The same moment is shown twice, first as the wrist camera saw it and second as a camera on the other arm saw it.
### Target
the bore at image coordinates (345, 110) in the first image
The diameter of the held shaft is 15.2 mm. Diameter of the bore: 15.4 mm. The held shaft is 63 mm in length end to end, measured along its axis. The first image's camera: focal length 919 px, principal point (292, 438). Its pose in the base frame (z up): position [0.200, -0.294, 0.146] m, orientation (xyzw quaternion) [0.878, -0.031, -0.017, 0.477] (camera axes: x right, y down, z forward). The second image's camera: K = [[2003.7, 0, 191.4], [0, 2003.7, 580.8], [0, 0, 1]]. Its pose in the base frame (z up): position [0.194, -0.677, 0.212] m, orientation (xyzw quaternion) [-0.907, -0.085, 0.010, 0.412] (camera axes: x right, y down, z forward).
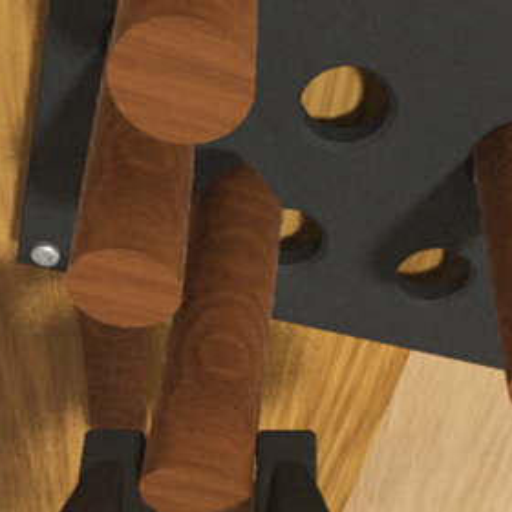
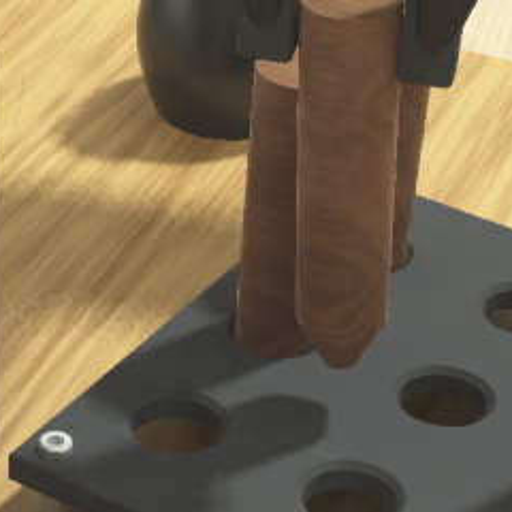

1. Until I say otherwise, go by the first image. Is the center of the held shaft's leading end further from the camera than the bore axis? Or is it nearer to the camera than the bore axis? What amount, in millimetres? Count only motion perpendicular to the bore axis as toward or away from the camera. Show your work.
The first image: tip at (243, 175), bore at (345, 110)
The second image: tip at (340, 360), bore at (443, 395)
Let g be the gap along the axis, d the offset away from the first image's camera, and s the offset to the right in the first image
s ≈ -17.6 mm
In the first image it looks 9.3 mm out along the axis: 0.61 g + 0.79 d + 0.07 s = 9.3
In the second image it looks 3.2 mm out along the axis: 0.82 g - 0.58 d - 0.02 s = 3.2
Solving: g = 8.3 mm, d = 6.9 mm
Final answer: further, 6.9 mm
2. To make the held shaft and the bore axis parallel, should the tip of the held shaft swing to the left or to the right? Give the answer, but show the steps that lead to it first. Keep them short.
Tip at (243, 175)
50 mm back along its center line: (207, 414)
If it were straight, that would be at (233, 415)
The difference has a component of 26.2 px to the left
At about 7.0 px/mm, that's 26.2 / 7.0 = 3.7 mm
Its tail end leans asin(3.7 / 50) = 4° that way, so its tip points to the right
Final answer: left
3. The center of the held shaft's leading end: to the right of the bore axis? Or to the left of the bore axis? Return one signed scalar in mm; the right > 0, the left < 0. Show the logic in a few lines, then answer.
Tip at (243, 175), bore at (345, 110)
Gap along the axis ≈ 8.3 mm
Pushed straight in, it lands at (244, 144)
Its miss has a component of 100.8 px to the left
Scale that way ≈ 5.74 px/mm
Offset = 100.8 / 5.74 = 17.6 mm
Final answer: -17.6
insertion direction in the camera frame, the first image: [0.00, -0.84, 0.54]
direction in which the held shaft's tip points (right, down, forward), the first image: [0.07, -0.84, 0.54]
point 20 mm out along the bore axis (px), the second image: (460, 296)
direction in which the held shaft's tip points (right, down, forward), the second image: [0.02, 0.76, 0.65]
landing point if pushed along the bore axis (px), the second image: (335, 400)
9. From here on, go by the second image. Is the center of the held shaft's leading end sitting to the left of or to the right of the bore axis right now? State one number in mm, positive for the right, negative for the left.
-18.0
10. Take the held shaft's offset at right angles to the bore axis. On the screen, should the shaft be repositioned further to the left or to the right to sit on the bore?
It should be repositioned further to the right.
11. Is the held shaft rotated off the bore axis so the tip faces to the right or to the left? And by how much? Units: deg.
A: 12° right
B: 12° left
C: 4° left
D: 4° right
D
